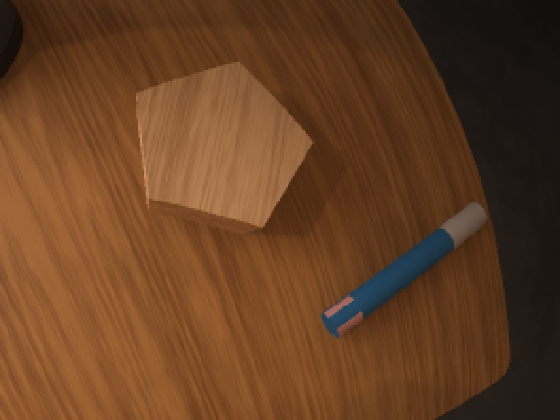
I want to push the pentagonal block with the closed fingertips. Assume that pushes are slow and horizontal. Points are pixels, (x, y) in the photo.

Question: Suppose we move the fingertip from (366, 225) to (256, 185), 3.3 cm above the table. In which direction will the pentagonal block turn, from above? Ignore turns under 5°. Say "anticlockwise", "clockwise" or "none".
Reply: clockwise
